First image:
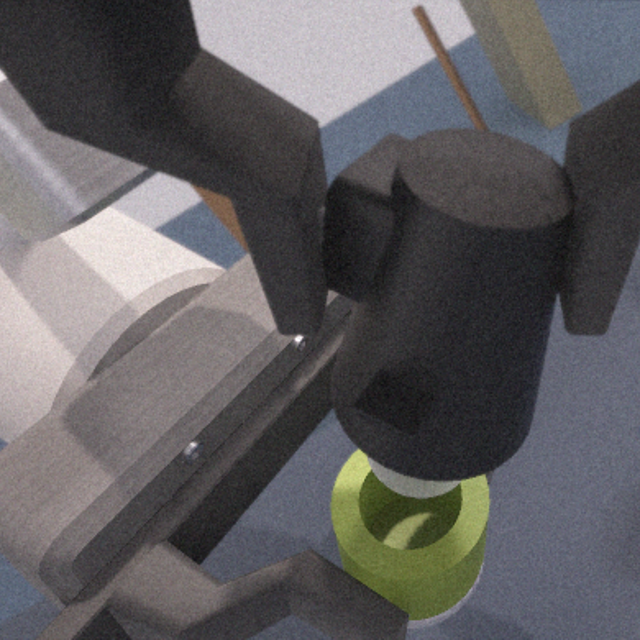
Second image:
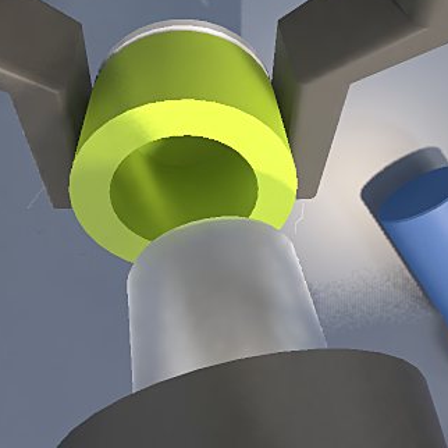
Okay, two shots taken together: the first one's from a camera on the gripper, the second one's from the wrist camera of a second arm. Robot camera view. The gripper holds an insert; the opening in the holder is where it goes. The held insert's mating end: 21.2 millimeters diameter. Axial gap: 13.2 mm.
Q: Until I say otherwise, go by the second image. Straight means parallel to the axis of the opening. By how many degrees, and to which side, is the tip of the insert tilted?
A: 6.7° to the left
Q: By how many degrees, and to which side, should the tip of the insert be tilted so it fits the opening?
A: 6.7° to the right
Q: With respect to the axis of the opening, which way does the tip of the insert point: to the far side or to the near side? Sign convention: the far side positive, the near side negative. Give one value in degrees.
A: -7.3
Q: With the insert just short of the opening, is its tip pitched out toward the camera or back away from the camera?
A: Out toward the camera
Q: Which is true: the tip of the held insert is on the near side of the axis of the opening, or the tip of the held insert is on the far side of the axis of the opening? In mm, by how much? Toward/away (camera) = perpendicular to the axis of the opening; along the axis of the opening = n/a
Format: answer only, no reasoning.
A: 0 mm
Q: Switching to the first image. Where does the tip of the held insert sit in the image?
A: x=418, y=450
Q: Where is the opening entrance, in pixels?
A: x=410, y=496
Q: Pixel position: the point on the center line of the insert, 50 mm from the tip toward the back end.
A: x=466, y=260
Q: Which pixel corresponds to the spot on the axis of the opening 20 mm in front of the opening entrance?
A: x=407, y=444
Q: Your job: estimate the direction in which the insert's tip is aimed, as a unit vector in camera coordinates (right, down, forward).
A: [-0.19, 0.78, 0.60]
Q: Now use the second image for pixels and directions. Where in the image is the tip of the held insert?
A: x=212, y=267
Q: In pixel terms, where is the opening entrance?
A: x=184, y=195
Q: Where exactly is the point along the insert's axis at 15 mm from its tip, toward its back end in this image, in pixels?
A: x=236, y=391
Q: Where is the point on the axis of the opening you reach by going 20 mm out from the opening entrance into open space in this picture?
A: x=186, y=314
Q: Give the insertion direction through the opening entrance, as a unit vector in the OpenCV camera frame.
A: [-0.06, -0.55, 0.83]
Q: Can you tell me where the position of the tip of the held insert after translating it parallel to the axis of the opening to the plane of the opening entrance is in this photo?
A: x=207, y=195
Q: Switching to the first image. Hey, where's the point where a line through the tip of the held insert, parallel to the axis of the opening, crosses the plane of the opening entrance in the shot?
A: x=420, y=484
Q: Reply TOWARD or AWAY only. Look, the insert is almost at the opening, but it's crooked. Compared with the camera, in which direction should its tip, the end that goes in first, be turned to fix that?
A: AWAY
